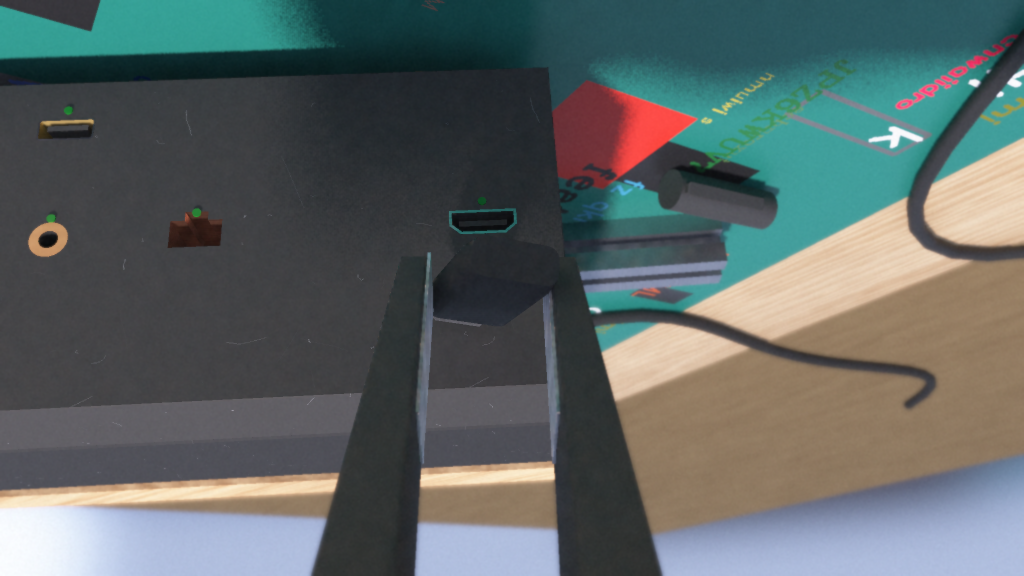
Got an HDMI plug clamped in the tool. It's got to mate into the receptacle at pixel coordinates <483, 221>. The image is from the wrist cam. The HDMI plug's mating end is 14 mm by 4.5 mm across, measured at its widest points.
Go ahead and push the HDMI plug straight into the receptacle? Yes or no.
No. Tilt the HDMI plug's back end 16.2 degrees to the left and 8.7 degrees away from the viewer, pivoting on its leading end. Roll it 6.1 degrees anticlockwise, as seen from its back end. Move the HDMI plug 7 mm to the right and 25 mm away from the viewer. Then slide it straight in.
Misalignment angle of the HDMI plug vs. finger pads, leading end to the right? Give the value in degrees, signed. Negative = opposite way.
-16.4
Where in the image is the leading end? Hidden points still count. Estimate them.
(458, 313)
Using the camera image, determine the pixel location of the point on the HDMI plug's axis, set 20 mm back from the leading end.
(483, 290)
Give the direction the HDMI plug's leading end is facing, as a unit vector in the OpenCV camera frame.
[-0.31, 0.26, 0.92]
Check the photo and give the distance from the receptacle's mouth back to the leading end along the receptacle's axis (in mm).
5
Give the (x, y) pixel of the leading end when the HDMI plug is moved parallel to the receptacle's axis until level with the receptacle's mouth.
(458, 321)
